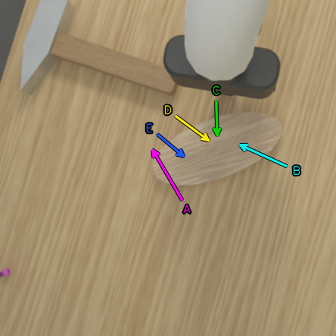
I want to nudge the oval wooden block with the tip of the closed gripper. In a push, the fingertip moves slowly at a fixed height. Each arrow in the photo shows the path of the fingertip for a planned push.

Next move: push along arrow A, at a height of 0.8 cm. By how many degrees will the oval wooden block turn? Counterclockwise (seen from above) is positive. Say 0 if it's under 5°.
-28
